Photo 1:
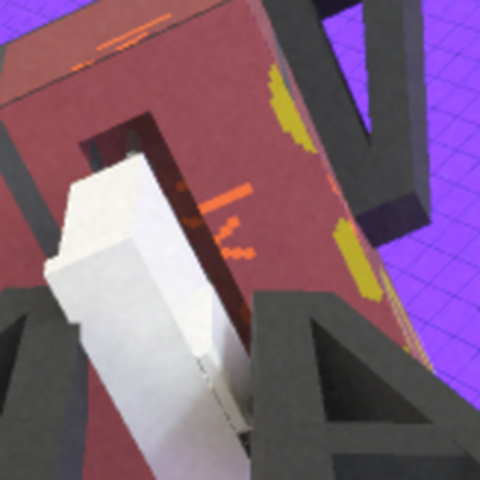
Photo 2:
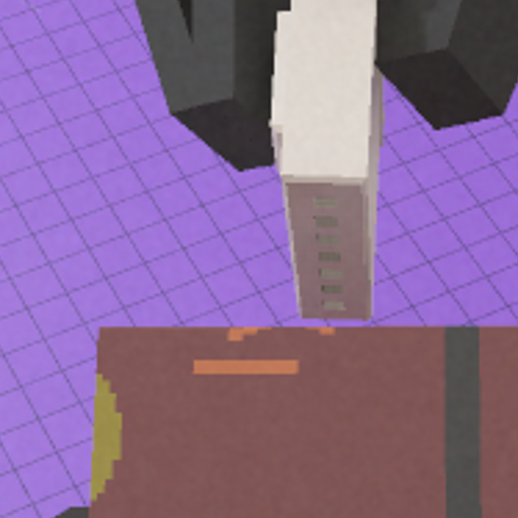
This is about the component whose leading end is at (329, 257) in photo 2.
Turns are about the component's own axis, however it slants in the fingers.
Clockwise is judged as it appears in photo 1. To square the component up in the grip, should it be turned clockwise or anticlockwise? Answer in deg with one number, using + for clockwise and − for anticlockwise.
26

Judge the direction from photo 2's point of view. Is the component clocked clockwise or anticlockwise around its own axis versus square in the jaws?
Clockwise

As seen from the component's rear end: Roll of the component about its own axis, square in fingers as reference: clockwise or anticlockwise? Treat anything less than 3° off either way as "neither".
Anticlockwise
